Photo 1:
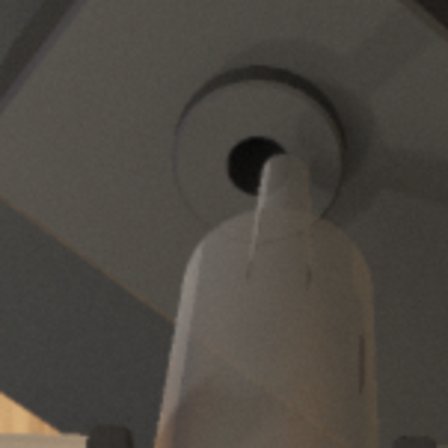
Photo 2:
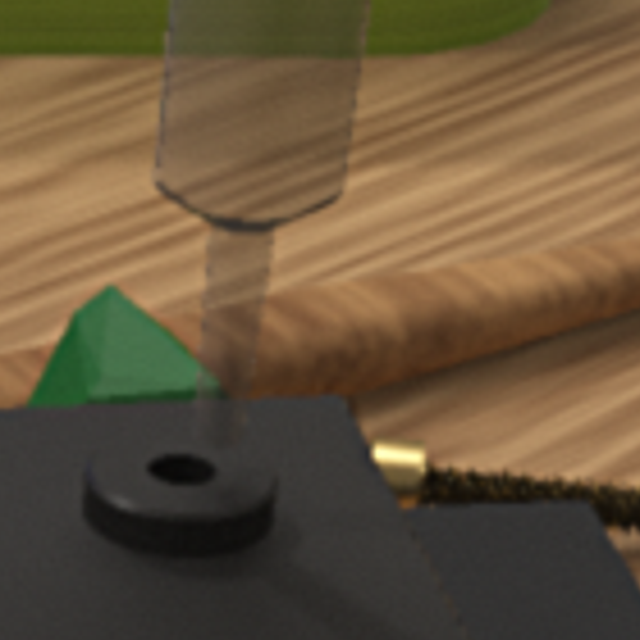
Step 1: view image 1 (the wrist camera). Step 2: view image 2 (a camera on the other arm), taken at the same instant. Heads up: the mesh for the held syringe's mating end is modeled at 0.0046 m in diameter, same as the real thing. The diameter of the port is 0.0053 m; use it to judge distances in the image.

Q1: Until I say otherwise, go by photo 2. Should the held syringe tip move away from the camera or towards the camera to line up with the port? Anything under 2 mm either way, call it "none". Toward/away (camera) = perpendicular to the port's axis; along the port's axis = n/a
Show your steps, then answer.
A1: Photo 2: tip at [217, 437], port at [182, 469]
Photo 1: tip at [285, 175], port at [258, 166]
Let g be the gap along the axis, d the offset away from photo 2's camera, and s the offset to the right in photo 2
s ≈ 2.3 mm
In photo 2 it looks 2.6 mm out along the axis: 0.89 g + 0.46 d = 2.6
In photo 1 it looks 0.5 mm out along the axis: 0.4 g - 0.68 d - 0.61 s = 0.5
Solving: g = 3.3 mm, d = -0.8 mm
Answer: none
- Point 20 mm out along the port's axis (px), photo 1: [246, 280]
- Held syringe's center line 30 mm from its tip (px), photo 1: [272, 368]
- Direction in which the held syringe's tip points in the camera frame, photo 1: [0.04, -0.58, 0.81]
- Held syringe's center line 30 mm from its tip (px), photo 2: [264, 45]
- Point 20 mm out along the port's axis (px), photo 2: [210, 221]
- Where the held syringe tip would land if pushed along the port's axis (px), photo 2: [212, 477]
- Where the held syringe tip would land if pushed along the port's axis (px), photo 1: [286, 158]
